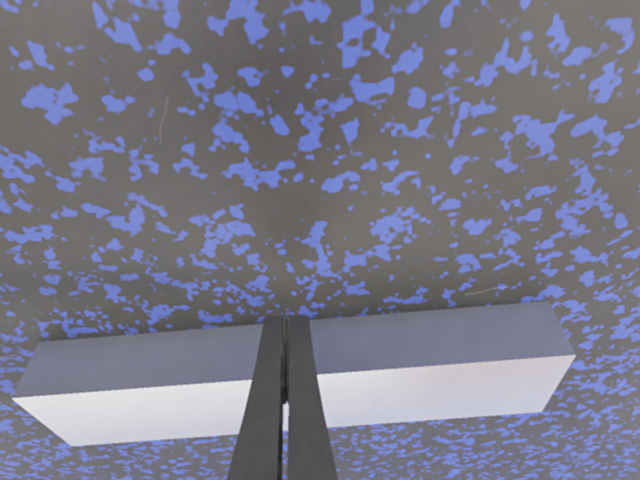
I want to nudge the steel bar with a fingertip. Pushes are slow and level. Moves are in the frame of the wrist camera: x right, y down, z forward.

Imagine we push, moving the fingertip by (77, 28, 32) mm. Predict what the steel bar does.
It slides, and turns clockwise by about 15° (seen from above).
